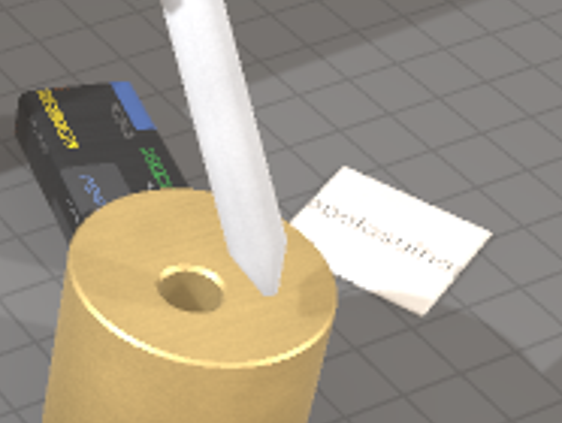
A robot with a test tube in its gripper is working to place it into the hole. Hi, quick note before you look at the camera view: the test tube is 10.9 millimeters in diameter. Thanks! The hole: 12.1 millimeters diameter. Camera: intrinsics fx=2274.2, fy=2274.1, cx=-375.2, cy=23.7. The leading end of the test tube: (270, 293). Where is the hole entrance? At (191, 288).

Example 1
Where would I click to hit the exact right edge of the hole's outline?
(223, 295)
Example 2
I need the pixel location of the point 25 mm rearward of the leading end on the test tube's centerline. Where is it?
(238, 172)
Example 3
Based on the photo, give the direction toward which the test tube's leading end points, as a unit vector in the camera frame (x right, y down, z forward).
[0.30, 0.93, 0.21]
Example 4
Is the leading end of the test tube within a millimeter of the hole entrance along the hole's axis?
No
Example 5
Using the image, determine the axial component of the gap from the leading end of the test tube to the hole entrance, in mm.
7
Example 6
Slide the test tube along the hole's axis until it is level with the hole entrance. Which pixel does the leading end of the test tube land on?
(263, 321)
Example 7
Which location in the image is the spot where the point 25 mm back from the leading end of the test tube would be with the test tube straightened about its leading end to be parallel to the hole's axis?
(293, 192)
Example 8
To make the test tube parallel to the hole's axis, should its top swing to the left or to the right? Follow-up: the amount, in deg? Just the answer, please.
25° right
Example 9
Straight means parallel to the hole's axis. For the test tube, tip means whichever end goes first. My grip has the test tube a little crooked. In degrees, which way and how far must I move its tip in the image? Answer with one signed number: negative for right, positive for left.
25°
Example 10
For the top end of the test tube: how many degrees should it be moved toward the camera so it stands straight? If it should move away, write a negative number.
+16°
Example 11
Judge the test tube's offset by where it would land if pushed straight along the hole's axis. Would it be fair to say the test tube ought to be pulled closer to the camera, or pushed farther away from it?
pushed
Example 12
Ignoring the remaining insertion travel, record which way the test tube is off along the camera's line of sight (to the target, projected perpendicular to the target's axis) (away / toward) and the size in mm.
Toward, 4 mm
